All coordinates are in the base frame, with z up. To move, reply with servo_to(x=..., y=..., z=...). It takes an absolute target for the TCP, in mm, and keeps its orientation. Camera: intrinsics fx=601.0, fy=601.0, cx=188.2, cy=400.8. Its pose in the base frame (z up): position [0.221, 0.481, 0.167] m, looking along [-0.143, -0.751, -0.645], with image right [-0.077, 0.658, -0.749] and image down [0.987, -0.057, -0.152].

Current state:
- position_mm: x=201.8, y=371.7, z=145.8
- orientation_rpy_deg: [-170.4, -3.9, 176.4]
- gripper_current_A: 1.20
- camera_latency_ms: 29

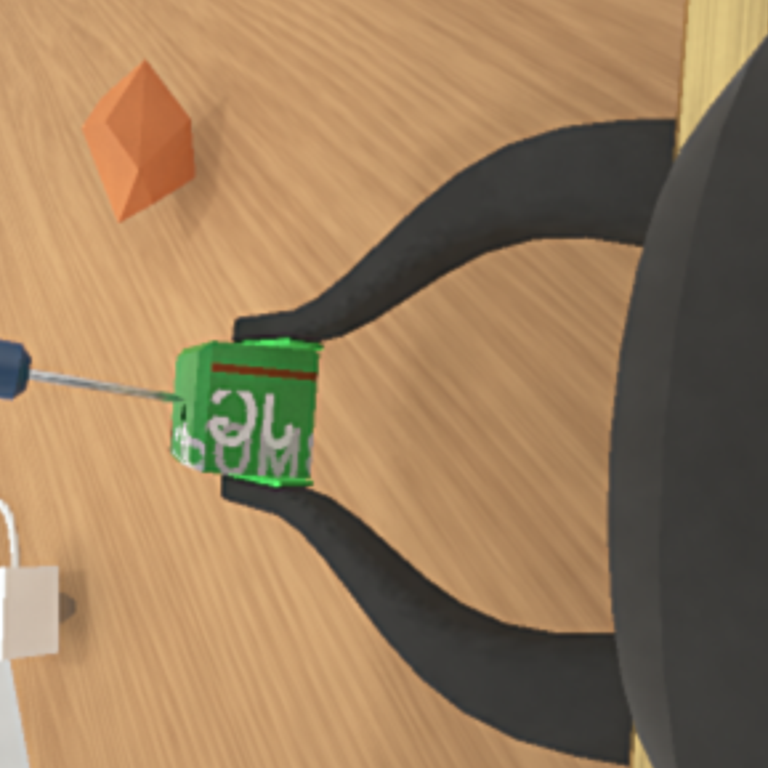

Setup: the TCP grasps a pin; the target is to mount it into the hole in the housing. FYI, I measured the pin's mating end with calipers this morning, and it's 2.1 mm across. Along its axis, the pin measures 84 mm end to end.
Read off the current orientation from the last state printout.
[-170.4, -3.9, 176.4]
